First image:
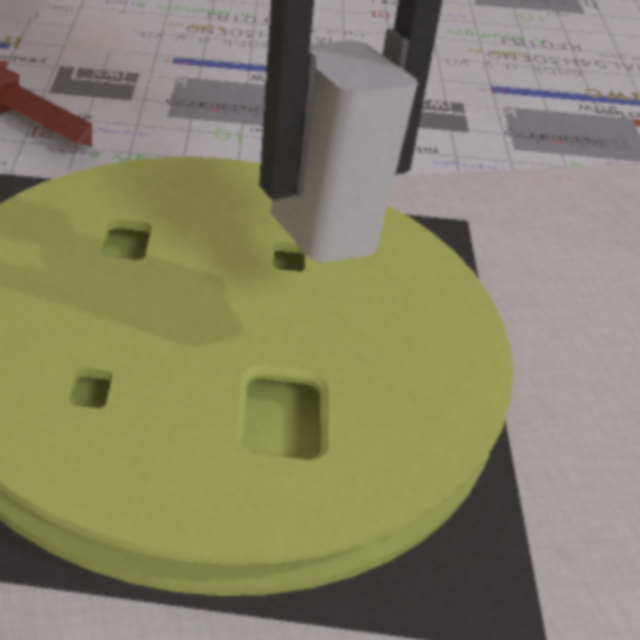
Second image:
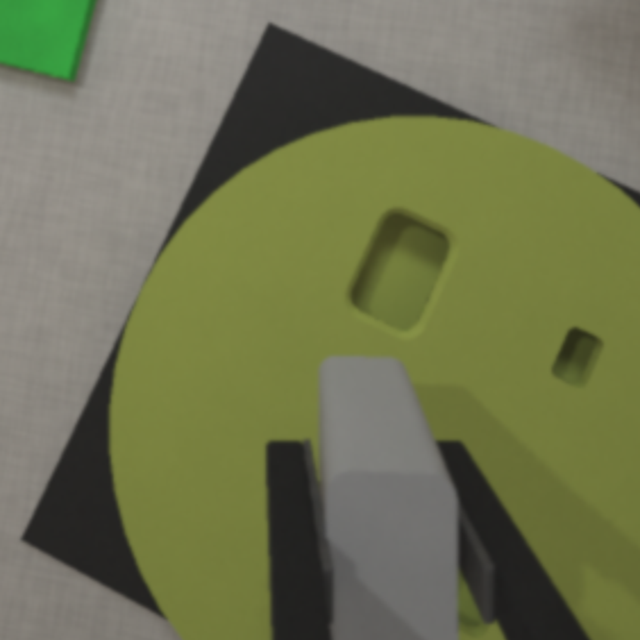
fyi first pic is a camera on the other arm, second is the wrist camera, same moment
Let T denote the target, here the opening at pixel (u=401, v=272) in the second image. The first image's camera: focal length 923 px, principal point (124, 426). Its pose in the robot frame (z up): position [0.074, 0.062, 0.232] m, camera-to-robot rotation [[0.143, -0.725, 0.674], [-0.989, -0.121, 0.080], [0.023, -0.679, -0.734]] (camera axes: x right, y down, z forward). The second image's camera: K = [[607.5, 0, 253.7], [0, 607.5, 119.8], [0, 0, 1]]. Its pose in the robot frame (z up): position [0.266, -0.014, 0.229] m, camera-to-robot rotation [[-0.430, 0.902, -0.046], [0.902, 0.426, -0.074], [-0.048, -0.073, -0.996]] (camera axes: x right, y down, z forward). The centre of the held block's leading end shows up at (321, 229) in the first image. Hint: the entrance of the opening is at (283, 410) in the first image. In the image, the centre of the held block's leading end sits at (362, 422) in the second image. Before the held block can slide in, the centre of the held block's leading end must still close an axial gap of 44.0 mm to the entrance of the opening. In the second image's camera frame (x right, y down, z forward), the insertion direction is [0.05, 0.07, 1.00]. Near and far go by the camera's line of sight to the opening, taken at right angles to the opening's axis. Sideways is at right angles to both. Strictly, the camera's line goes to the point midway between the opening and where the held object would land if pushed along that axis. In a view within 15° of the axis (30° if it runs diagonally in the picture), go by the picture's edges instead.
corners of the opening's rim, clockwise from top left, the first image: (248, 367), (322, 376), (322, 457), (242, 447)
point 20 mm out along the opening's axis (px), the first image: (293, 364)
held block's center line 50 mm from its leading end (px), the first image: (354, 65)
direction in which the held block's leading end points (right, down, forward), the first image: [-0.03, 0.74, 0.67]
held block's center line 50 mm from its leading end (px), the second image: (391, 568)
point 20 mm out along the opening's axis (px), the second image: (414, 284)
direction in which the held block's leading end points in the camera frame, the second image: [0.08, -0.01, 1.00]
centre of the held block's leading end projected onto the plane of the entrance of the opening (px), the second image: (345, 365)
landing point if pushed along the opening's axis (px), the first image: (298, 337)
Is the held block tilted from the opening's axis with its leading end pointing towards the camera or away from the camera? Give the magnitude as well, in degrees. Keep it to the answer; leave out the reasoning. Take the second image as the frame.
towards, 3°
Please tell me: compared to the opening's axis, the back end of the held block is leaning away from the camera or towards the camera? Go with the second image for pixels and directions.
away
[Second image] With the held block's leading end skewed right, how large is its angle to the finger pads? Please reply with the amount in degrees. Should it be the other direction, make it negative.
+5
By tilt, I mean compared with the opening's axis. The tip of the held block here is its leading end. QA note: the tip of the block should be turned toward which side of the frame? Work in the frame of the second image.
Left
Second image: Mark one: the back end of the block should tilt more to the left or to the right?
right
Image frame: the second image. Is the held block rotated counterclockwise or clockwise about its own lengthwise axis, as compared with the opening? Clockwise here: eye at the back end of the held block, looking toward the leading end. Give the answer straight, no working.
counterclockwise
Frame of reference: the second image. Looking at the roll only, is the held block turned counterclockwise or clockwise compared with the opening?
counterclockwise
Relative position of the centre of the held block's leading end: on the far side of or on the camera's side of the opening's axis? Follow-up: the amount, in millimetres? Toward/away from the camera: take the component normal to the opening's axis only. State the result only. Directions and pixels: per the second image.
far side, 17 mm
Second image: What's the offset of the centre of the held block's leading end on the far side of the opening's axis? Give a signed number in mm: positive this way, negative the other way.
+17
